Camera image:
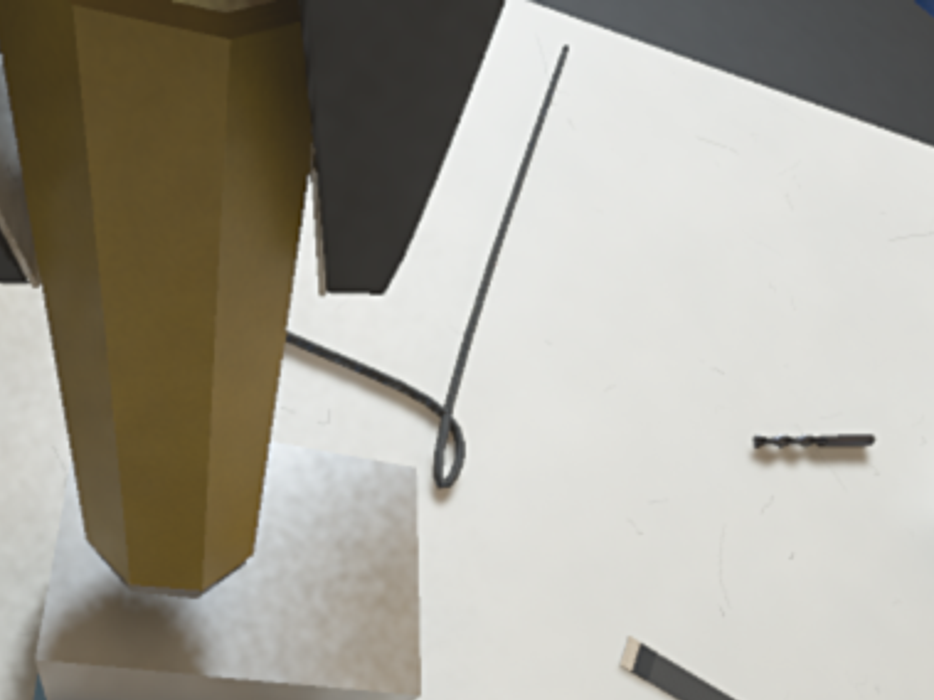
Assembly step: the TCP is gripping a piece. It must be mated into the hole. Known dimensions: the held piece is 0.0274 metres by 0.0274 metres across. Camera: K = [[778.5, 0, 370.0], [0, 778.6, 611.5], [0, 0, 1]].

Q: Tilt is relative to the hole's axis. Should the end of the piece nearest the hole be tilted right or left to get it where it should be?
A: left

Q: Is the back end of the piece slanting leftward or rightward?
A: It slants leftward.

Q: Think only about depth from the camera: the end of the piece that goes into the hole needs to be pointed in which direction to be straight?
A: Away from the camera

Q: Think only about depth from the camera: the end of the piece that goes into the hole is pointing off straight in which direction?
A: Toward the camera

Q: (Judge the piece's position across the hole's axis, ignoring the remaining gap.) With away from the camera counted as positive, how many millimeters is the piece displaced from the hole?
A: -5.4 mm
